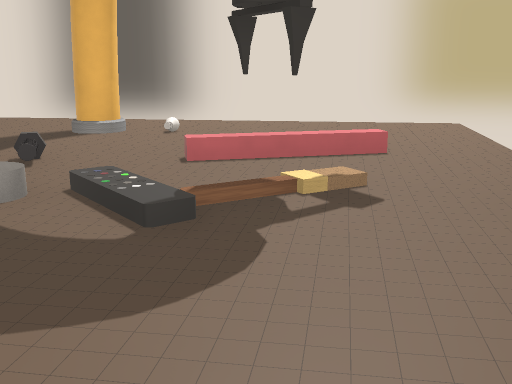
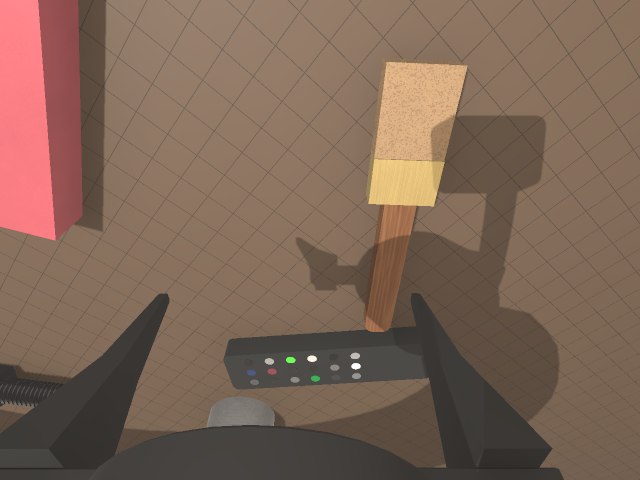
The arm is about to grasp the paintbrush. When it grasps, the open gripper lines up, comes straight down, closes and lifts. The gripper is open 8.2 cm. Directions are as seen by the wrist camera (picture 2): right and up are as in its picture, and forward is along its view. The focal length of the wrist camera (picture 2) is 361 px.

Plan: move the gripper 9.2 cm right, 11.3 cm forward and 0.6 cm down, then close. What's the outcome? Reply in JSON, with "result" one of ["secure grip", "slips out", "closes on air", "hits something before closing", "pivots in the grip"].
{"result": "hits something before closing"}

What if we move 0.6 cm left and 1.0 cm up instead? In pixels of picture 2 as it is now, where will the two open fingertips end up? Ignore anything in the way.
(150, 266) and (392, 266)

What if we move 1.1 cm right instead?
(200, 296) and (442, 296)

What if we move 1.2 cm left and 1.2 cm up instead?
(134, 260) and (376, 260)

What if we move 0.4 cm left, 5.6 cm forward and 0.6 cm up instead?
(207, 266) and (373, 266)

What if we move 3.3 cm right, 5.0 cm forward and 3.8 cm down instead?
(281, 359) and (453, 359)

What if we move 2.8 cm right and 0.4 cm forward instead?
(253, 295) and (488, 295)
